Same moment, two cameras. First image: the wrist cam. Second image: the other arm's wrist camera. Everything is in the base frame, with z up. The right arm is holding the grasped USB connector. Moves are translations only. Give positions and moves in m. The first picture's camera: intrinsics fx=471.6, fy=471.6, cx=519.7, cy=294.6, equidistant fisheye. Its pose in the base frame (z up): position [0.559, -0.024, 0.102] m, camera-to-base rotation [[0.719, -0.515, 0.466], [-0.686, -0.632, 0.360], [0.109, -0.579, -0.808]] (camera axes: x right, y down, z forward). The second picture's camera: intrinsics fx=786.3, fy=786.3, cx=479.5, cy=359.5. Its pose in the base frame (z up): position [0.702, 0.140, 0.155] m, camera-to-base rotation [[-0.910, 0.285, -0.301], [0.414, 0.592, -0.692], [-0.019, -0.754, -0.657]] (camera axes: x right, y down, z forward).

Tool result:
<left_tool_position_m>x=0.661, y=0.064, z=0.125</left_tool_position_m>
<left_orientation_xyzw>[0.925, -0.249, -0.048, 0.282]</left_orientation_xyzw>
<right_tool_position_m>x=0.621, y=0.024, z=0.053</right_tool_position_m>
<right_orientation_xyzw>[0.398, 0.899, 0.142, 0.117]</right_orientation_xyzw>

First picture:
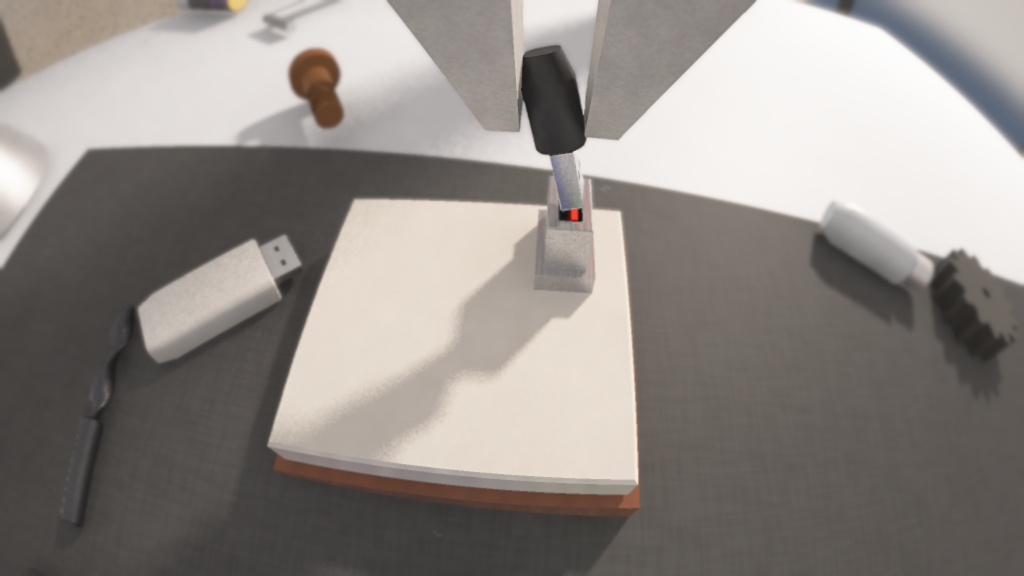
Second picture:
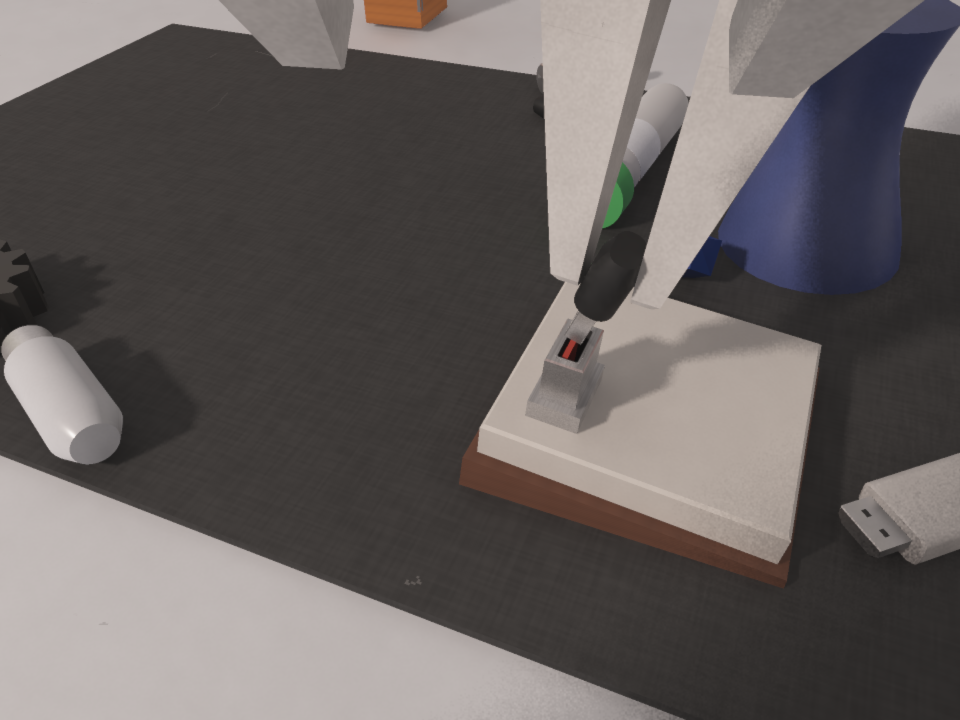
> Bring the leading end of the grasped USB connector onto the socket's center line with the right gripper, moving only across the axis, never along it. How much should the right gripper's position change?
x=0.002, y=0.002, z=0.000
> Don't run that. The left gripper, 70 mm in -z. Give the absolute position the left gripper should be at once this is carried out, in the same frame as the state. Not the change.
x=0.661, y=0.064, z=0.055
